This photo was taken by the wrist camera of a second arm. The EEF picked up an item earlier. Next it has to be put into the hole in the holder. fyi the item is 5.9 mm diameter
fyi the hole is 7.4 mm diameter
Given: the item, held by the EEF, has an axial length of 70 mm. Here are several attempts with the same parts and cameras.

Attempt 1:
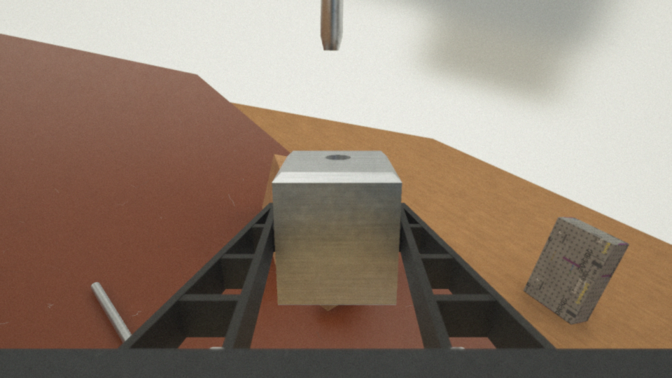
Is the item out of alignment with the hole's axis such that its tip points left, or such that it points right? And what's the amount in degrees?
1 deg left
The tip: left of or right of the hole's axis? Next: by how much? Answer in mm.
2 mm left

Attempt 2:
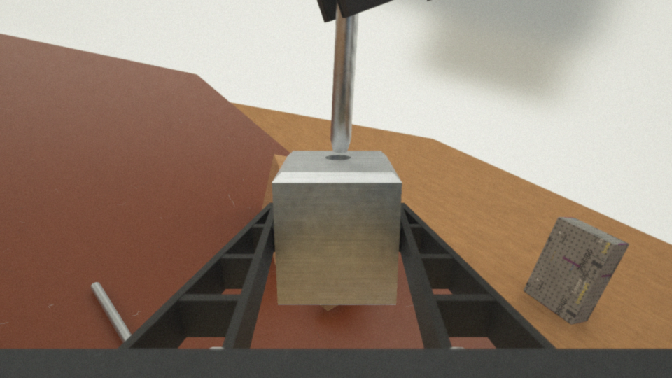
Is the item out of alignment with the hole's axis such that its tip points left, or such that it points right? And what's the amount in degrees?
3 deg left
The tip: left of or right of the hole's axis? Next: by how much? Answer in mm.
1 mm right

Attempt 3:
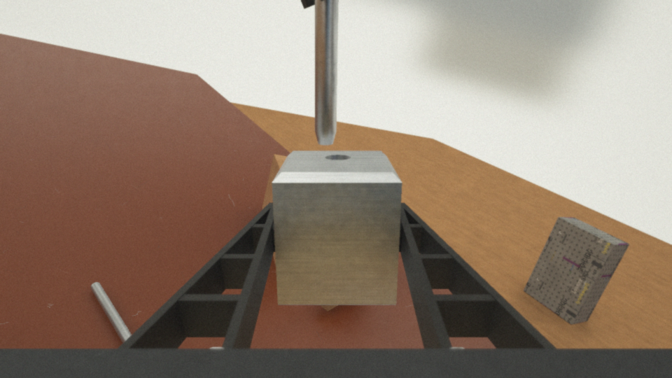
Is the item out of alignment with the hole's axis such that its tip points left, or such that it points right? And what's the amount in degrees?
1 deg left
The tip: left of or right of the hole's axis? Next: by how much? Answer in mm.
3 mm left

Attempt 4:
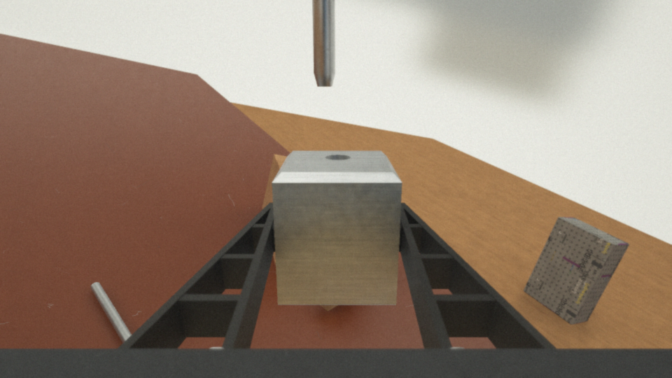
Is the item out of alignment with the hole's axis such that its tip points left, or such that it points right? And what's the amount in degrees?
0 deg
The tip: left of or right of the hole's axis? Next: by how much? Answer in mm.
4 mm left
